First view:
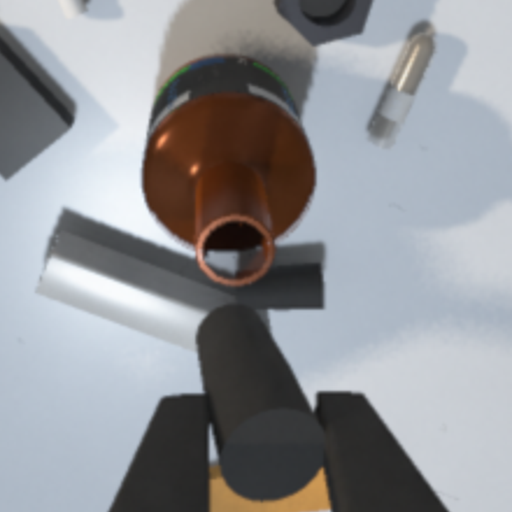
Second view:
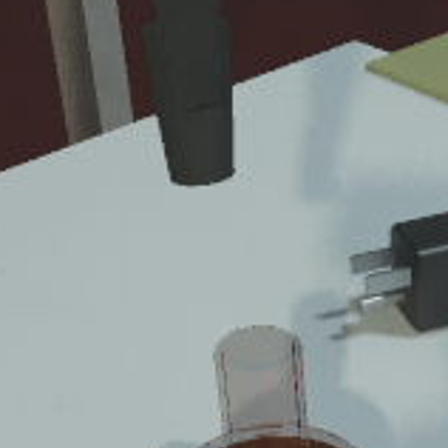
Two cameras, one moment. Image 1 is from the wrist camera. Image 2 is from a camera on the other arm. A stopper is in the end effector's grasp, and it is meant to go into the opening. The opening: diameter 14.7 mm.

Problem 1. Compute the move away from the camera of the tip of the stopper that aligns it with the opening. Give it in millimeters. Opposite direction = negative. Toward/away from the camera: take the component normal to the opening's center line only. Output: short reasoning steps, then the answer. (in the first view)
The first view: leading end at (230, 334), opening at (235, 250)
The second view: leading end at (202, 176), opening at (257, 349)
Let g be the gap along the axis, d the offset away from the first view's camera, and s the offset to the right in the first view
s ≈ -2.2 mm
In the first view it looks 13.6 mm out along the axis: 0.49 g + 0.87 d + 0.01 s = 13.6
In the second view it looks 31.9 mm out along the axis: 0.82 g + 0.06 d + 0.57 s = 31.9
Solving: g = 41.0 mm, d = -7.4 mm
Answer: 7.4
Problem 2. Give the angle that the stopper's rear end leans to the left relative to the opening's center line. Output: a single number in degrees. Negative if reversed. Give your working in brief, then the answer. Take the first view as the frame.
Leading end at (230, 334)
20 mm back along its center line: (259, 416)
If it were straight, that would be at (235, 419)
The difference has a component of 24.2 px to the right
At about 7.01 px/mm, that's 24.2 / 7.01 = 3.5 mm
Its rear end leans asin(3.5 / 20) = 10° that way, so its leading end points to the left
Answer: -10
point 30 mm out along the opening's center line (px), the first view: (242, 332)
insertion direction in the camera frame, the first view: [-0.01, -0.28, 0.96]
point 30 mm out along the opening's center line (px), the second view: (245, 217)
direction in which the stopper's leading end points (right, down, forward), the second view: [0.09, 0.94, 0.33]
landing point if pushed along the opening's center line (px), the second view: (223, 361)
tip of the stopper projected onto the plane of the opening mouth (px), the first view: (222, 221)
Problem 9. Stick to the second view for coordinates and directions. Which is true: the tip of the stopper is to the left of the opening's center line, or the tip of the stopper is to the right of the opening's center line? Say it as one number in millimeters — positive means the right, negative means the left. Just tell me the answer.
-7.0
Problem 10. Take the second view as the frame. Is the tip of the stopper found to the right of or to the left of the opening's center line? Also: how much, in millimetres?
7.0 mm left
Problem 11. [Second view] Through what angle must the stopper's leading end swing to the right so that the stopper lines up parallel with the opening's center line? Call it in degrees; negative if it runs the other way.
-1
